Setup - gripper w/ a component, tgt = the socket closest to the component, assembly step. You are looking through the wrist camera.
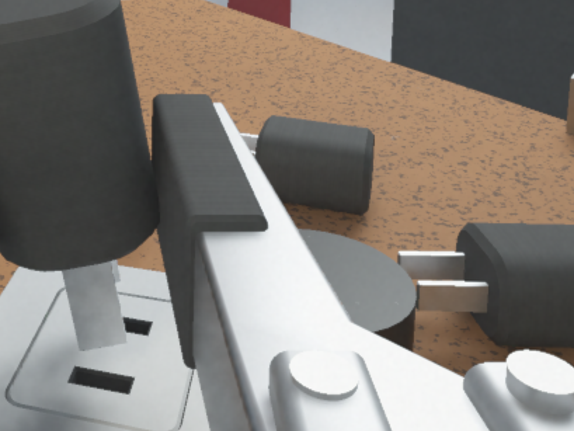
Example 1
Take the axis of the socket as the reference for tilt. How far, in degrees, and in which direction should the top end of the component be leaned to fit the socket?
11° to the right

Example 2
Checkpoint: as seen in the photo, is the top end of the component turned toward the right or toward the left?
left

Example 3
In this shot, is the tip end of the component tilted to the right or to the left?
It's tilted to the right.

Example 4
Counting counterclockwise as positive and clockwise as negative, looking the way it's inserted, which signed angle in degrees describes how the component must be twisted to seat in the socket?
-16°

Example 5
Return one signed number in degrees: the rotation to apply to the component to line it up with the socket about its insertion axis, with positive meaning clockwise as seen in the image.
16

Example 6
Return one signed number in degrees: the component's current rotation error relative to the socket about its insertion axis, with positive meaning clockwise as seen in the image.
-16

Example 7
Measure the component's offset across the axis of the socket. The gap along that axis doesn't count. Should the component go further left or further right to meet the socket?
right

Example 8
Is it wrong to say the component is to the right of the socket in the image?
Yes

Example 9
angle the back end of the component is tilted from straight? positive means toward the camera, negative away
+5°
